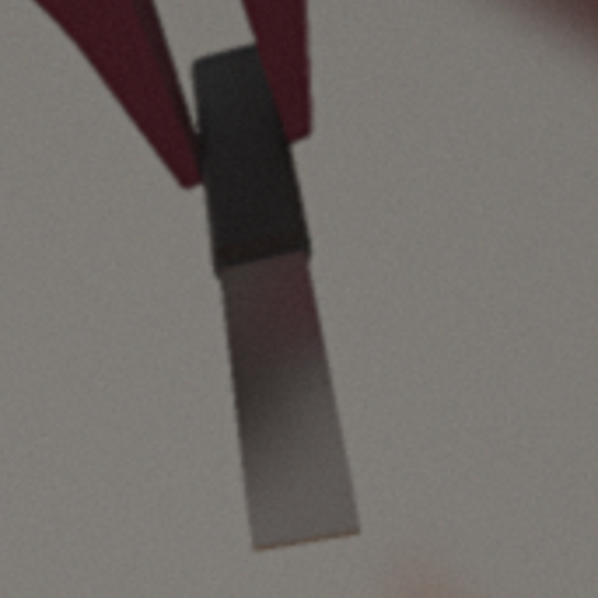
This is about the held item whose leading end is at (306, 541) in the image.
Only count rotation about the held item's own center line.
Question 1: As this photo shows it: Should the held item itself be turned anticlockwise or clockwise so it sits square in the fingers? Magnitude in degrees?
anticlockwise, 12 deg

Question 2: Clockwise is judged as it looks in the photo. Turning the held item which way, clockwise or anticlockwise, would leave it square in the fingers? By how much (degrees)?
anticlockwise, 12 deg

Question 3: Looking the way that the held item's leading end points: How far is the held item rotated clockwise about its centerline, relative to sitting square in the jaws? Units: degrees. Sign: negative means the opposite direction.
-12

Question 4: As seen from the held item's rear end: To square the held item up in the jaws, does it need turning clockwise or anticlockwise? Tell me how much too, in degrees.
clockwise, 12 deg
